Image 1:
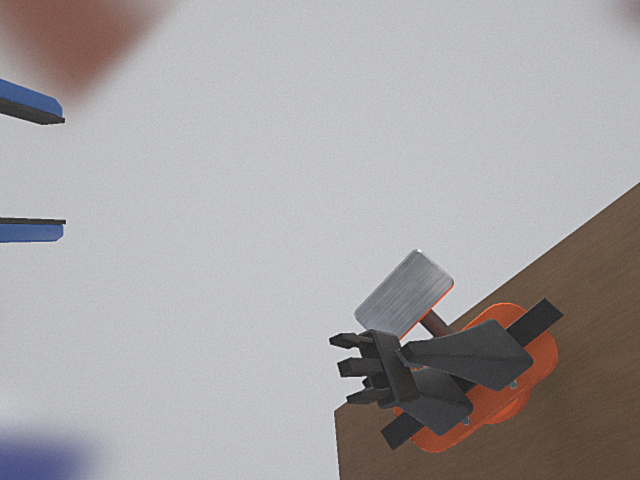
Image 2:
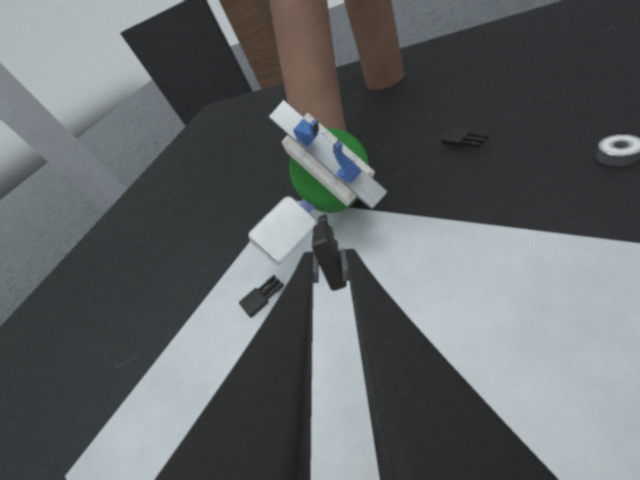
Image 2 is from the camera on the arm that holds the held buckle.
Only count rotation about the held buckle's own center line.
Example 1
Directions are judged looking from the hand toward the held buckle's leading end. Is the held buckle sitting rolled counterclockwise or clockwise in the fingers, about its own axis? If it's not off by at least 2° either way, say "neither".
Counterclockwise
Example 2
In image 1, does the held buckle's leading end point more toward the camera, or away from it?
Toward
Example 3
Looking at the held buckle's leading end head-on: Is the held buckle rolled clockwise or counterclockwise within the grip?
Clockwise
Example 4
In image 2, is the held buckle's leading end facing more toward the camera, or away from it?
Away
